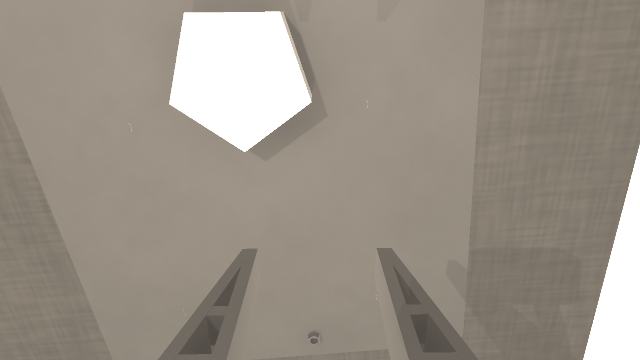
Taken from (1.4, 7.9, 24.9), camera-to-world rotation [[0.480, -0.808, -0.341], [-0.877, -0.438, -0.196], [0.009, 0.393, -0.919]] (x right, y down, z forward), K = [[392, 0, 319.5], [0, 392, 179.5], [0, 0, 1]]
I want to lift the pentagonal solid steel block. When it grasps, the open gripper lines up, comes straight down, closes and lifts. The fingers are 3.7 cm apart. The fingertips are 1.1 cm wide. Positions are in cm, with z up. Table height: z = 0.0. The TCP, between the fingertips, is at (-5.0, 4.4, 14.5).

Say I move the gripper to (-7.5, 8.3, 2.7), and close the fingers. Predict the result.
The fingers miss it, and close on air.

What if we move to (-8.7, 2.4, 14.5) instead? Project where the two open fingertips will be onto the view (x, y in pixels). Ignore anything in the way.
(265, 359) and (368, 358)

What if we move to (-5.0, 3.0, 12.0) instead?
(300, 238) and (396, 238)
